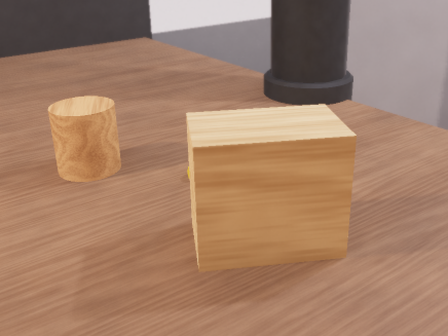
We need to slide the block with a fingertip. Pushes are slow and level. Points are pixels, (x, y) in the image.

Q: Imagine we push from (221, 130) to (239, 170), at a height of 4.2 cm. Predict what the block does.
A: It slides, and turns counterclockwise by about 35° (seen from above).
